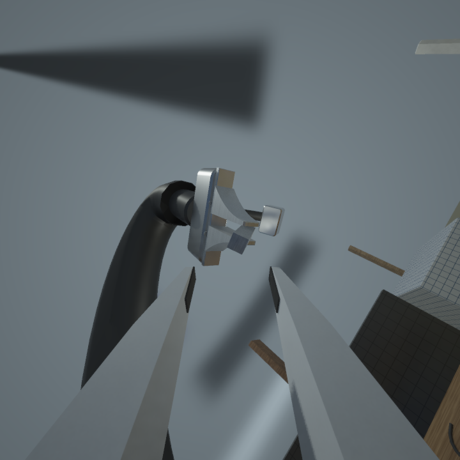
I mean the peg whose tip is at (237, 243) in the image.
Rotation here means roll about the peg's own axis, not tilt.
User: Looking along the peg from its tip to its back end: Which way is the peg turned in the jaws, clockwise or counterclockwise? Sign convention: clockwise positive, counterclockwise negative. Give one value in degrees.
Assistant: 13

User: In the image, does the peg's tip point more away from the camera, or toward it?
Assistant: toward

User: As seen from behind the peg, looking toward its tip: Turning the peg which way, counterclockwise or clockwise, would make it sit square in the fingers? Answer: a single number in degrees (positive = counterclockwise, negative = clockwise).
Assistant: -13

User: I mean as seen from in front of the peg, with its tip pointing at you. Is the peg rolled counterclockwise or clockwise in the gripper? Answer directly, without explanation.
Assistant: clockwise
